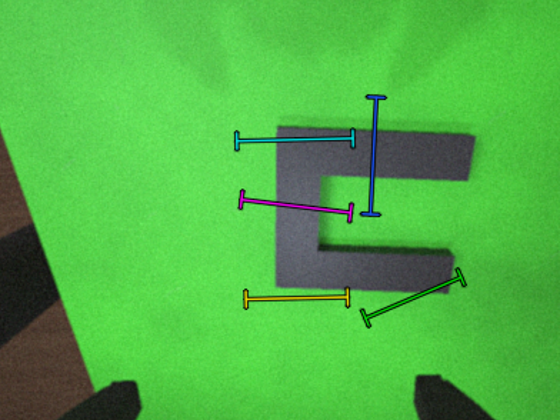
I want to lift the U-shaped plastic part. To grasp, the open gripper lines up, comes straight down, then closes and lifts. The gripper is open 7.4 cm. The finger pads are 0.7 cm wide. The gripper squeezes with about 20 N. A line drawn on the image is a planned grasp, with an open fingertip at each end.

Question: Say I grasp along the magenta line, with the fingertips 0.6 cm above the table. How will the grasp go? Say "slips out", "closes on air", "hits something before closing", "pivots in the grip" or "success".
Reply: success
